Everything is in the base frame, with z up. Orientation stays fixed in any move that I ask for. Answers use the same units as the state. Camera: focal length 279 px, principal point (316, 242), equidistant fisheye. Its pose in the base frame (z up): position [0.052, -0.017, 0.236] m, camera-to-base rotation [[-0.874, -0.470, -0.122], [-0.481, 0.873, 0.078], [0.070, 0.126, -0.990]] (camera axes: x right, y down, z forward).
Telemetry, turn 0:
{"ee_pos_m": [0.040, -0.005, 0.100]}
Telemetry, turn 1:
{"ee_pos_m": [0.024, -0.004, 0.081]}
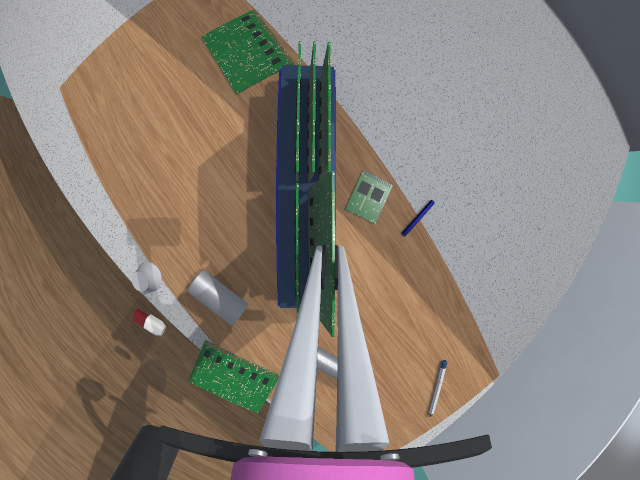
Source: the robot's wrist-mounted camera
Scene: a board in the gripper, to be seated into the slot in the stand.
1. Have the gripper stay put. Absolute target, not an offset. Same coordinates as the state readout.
[0.024, -0.004, 0.081]

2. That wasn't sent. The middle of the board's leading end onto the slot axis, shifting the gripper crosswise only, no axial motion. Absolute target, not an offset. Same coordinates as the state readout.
[0.024, -0.004, 0.081]
